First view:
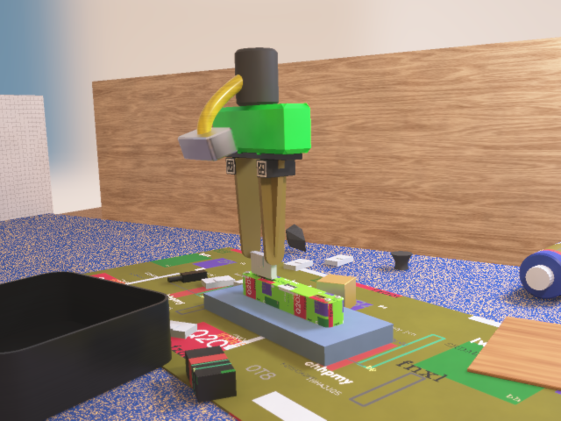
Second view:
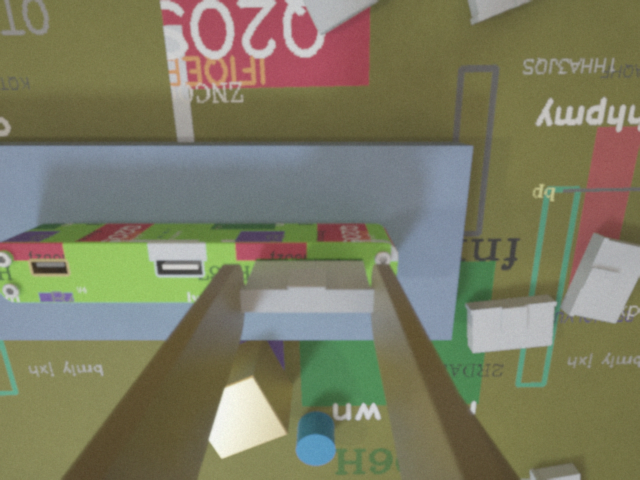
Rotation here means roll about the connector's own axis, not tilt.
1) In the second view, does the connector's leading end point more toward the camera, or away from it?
away
